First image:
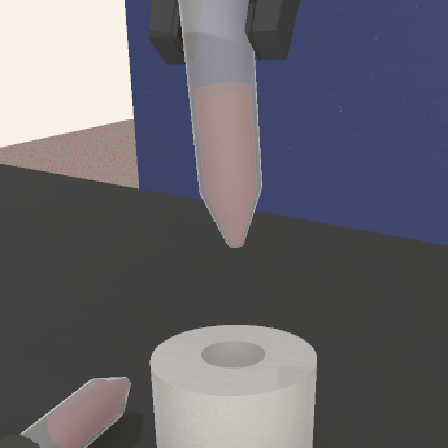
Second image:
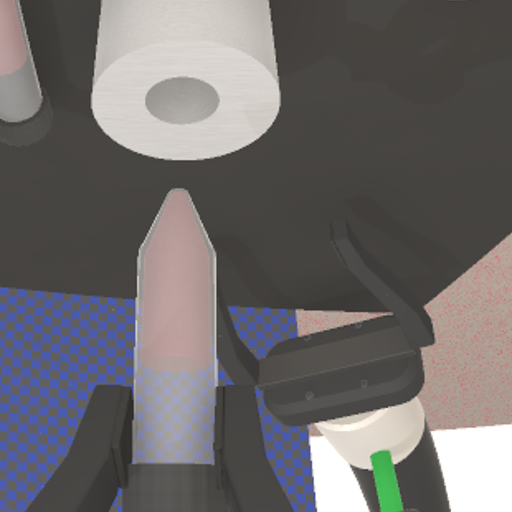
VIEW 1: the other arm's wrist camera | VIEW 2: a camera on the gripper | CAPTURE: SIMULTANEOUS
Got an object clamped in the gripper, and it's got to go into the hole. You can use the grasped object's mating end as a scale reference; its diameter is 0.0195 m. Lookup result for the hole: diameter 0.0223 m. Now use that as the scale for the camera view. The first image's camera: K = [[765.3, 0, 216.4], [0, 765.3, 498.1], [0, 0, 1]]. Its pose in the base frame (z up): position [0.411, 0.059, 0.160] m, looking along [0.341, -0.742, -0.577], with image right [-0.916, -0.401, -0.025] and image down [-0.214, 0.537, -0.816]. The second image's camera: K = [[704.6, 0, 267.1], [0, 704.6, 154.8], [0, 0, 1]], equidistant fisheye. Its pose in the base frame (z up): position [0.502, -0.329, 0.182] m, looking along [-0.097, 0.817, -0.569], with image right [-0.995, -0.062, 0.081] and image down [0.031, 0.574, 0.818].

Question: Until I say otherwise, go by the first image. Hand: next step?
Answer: Swing the object's tail end 4° to the right and 4° further from the camera, pivoting on its tip. Shift the object 1.3 mm to the left and 5.8 mm nearer to the camera. Then guide it straight in.
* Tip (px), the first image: (235, 245)
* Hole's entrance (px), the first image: (233, 353)
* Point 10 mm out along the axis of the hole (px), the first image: (232, 326)
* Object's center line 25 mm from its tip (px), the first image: (228, 164)
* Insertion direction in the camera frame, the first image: [0.02, 0.82, 0.58]
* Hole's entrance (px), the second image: (182, 101)
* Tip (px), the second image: (178, 192)
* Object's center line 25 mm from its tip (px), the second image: (176, 282)
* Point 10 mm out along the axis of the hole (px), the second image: (182, 128)
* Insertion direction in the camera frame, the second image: [-0.08, -0.82, 0.57]
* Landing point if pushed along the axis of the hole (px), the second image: (177, 89)
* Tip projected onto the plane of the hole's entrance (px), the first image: (236, 346)
